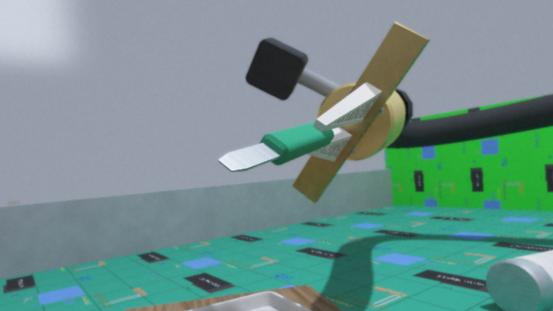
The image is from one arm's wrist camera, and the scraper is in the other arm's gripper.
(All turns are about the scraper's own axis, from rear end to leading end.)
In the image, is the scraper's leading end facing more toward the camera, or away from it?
Toward
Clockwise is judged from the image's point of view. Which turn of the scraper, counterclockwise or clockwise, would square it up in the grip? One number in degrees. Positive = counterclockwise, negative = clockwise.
0
